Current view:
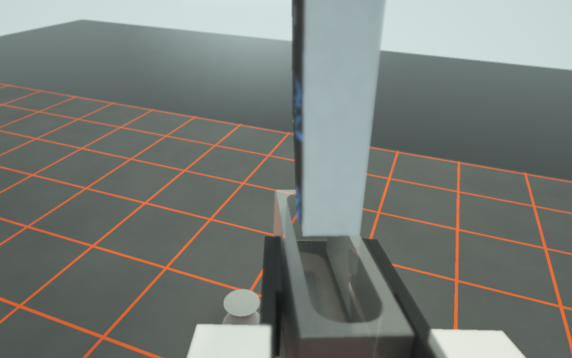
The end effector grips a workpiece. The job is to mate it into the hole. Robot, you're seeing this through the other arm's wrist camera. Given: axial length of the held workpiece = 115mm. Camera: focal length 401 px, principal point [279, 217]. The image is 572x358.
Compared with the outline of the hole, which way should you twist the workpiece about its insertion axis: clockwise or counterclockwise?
Twist it counterclockwise.
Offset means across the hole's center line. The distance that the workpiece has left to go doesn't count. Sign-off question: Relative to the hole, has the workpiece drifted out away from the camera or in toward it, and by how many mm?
Out away from the camera, 2.1 mm
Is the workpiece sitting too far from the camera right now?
Yes
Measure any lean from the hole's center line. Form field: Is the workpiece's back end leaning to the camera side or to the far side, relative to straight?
The back end leans 10° to the camera side.
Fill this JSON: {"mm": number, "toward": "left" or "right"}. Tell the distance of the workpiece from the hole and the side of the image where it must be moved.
{"mm": 3.2, "toward": "right"}
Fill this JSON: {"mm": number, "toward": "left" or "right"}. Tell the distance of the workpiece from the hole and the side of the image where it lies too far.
{"mm": 3.2, "toward": "left"}
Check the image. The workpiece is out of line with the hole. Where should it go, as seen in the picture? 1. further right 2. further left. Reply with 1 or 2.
1
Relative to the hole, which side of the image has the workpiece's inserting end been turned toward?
Right
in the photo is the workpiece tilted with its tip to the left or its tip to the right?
right
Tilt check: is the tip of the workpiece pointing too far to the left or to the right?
right
